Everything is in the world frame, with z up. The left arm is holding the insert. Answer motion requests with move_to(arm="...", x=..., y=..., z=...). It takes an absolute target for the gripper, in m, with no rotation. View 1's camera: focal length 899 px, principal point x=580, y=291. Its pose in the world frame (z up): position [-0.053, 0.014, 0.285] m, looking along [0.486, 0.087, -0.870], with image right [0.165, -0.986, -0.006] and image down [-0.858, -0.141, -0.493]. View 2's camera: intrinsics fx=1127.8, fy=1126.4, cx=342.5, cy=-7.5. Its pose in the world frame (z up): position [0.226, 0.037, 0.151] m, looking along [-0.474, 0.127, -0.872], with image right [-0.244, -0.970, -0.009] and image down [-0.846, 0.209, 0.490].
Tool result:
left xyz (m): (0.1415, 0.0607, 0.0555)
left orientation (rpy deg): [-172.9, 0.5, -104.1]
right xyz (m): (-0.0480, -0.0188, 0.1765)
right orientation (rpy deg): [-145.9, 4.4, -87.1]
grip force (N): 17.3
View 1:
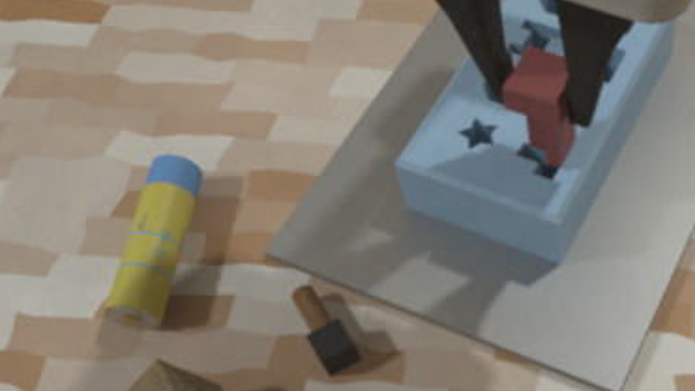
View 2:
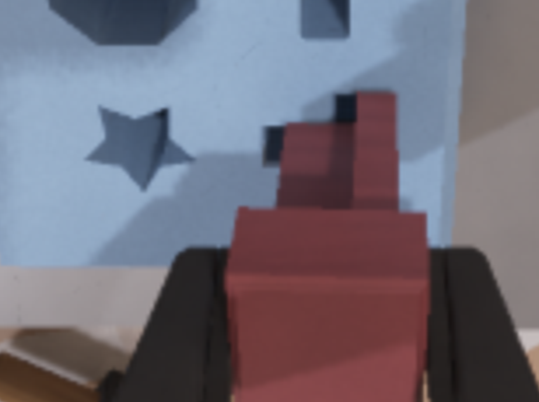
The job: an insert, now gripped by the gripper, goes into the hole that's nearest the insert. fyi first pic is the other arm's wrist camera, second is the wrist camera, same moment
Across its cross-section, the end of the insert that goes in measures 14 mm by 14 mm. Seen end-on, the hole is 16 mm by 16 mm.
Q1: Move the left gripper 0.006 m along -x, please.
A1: move_to(arm="left", x=0.1355, y=0.0607, z=0.0555)
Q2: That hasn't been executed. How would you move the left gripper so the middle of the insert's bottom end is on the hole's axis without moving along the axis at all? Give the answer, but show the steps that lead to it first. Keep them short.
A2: Now at (0.1415, 0.0607, 0.0555)
Move by (-0.0025, 0.0027, 0.0000)
x: 0.1415 - 0.0025 = 0.1390
y: 0.0607 + 0.0027 = 0.0634
z: 0.0555 + 0.0000 = 0.0555
So: move_to(arm="left", x=0.1390, y=0.0634, z=0.0555)
